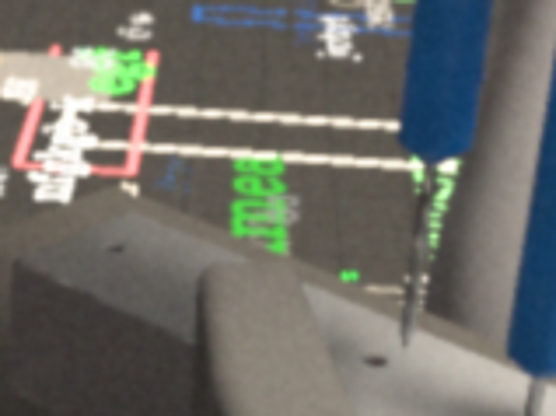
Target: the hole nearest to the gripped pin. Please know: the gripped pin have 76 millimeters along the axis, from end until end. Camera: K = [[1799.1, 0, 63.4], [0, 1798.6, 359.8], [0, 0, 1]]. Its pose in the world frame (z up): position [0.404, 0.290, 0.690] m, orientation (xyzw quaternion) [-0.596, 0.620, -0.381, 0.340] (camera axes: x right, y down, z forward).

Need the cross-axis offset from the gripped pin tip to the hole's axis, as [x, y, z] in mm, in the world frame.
[0.2, 3.5, 0.0]

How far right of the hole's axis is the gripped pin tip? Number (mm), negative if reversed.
3

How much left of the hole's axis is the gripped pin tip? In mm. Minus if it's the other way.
-3

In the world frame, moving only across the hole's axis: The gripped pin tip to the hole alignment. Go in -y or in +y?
+y

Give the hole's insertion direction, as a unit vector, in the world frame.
[0.00, 0.00, -1.00]

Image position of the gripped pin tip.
[405, 350]

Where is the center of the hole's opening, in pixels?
[374, 360]

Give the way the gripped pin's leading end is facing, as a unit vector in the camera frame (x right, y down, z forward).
[-0.03, 0.88, 0.48]

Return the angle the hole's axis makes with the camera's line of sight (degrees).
62

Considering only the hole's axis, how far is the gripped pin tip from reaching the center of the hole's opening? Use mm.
2 mm

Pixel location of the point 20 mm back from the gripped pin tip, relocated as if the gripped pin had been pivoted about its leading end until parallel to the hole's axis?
[426, 200]

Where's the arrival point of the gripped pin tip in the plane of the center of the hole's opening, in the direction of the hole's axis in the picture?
[403, 361]
